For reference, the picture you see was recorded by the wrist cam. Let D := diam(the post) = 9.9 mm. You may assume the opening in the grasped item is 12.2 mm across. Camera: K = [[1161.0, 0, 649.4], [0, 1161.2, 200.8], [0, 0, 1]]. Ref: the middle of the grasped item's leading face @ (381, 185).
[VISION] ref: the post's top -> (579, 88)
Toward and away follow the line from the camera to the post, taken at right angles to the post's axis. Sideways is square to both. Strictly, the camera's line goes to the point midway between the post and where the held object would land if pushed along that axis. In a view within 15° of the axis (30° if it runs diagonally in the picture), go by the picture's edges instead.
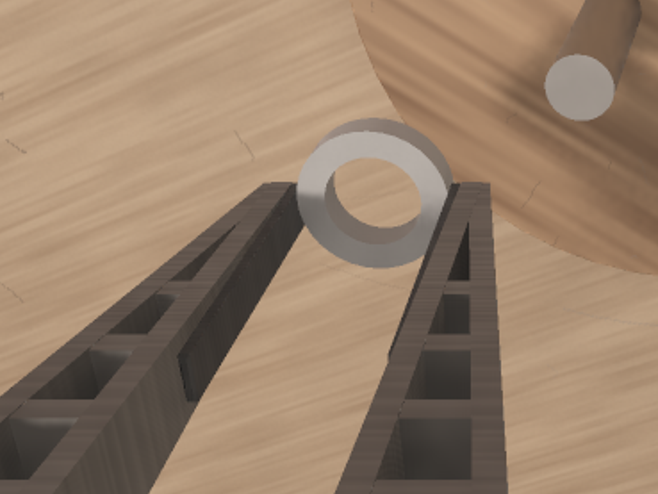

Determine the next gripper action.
Swing the grasped item's tail end 4° to the left and 3° away from the viewer, pivoting on its leading end. Shift the grasped item 1.65 cm to the right and 1.77 cm toward the viewer. Then guide it straight on.
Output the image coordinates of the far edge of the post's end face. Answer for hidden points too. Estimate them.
(562, 115)
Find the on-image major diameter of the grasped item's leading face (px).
150
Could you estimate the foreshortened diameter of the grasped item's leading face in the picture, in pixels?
130
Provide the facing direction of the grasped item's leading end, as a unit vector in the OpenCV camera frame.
[0.00, -0.43, 0.90]
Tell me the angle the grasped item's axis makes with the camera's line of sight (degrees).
28
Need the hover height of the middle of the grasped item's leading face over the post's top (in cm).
2.05
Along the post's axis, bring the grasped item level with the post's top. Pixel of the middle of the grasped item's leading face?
(423, 126)
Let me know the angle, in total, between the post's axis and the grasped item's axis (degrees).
5
